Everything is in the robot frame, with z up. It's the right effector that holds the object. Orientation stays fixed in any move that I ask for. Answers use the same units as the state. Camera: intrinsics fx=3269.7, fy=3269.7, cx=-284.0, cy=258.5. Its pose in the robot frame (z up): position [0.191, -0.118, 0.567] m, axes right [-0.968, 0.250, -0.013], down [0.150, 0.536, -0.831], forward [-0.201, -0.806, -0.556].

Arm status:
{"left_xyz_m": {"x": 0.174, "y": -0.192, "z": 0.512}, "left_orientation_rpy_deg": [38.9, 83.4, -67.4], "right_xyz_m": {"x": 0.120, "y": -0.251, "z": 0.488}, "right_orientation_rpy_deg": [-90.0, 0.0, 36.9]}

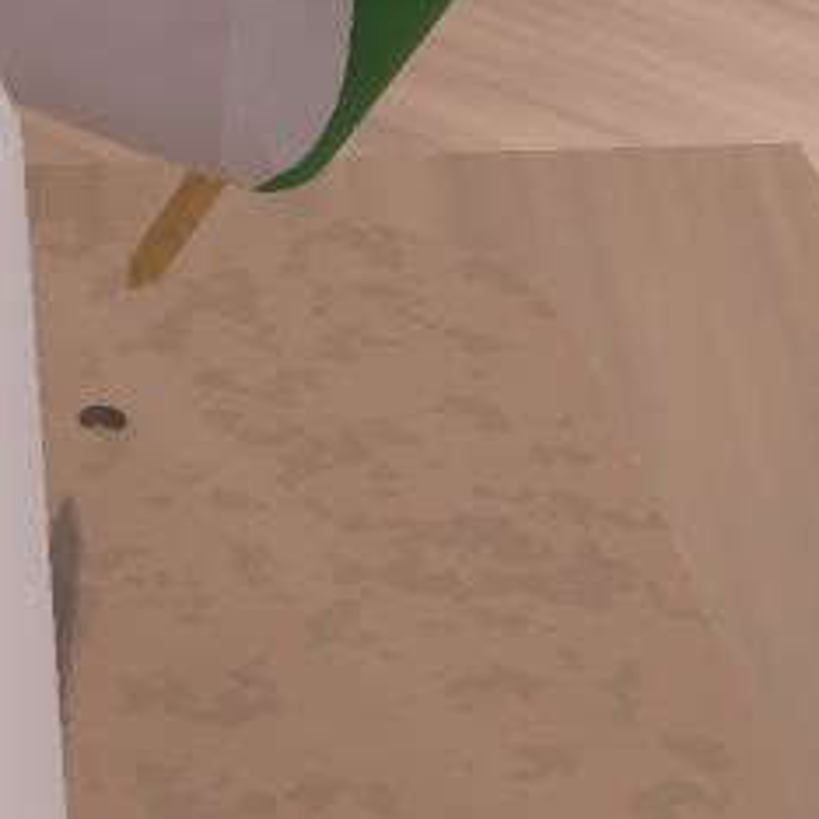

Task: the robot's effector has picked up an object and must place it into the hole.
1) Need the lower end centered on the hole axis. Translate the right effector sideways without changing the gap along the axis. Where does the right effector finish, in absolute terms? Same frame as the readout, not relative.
{"x": 0.122, "y": -0.250, "z": 0.488}
